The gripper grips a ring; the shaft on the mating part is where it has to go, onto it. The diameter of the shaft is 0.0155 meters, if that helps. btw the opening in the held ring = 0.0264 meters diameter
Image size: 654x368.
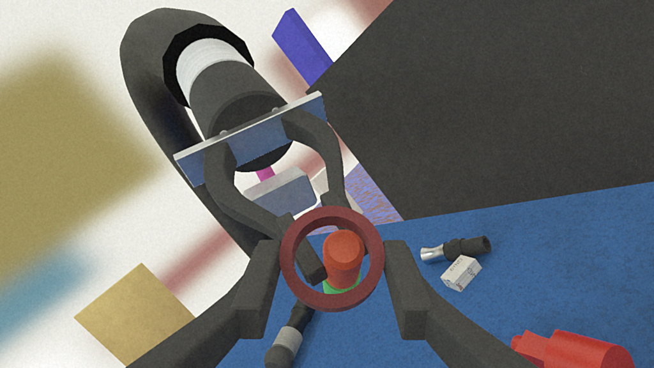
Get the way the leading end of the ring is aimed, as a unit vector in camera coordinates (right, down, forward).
[0.02, 0.51, 0.86]
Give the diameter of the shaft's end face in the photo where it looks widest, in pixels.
32
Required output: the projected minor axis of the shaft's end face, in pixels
30
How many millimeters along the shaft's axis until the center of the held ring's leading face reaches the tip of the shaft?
2 mm
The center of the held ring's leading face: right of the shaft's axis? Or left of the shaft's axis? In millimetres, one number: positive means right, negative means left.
-4
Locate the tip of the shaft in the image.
[343, 247]
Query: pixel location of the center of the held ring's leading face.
[332, 260]
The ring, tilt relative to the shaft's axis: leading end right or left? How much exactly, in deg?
1° right
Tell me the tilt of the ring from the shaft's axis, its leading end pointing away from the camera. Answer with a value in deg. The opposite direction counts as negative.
0
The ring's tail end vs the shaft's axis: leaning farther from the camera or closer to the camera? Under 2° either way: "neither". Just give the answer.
neither
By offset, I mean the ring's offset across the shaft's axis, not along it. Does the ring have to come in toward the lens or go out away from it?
out
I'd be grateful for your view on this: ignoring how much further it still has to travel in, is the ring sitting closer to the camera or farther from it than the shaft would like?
closer
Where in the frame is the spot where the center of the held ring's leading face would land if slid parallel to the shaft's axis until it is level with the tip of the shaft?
[332, 261]
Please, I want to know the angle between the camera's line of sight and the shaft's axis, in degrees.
20
